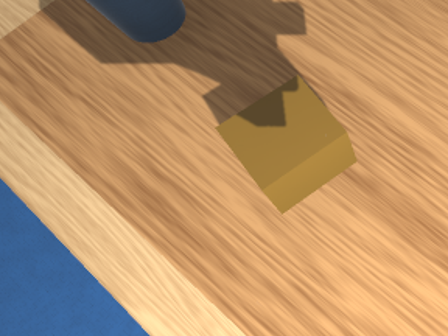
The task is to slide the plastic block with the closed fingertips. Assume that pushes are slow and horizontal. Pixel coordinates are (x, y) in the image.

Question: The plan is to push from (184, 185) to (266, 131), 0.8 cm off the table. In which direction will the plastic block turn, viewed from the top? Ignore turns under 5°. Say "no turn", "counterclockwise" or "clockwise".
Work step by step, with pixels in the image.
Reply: In the image, it goes mostly right.
The center of mass is at (289, 145). Projected to the push's height, it's at (295, 154).
The push's line passes above the center of mass.
Pushing right, above the center of mass, turns it clockwise.
Answer: clockwise
